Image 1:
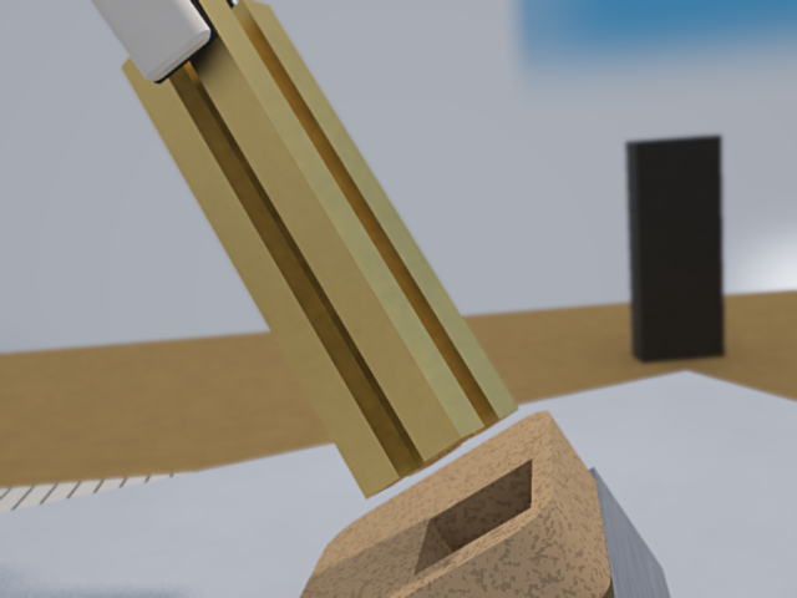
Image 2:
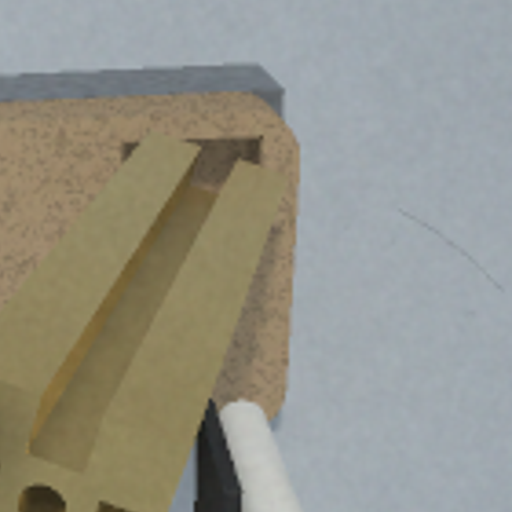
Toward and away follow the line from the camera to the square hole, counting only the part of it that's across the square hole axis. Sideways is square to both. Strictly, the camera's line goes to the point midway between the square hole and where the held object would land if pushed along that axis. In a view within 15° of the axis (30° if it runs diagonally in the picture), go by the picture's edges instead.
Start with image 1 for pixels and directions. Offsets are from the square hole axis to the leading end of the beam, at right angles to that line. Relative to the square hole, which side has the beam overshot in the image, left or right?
Right

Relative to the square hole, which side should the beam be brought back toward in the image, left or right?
Left

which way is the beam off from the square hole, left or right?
right

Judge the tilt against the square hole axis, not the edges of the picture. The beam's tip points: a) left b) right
a

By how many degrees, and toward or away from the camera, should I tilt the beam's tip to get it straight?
15 degrees, away from the camera.

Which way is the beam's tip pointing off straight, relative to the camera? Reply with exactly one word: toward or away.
toward
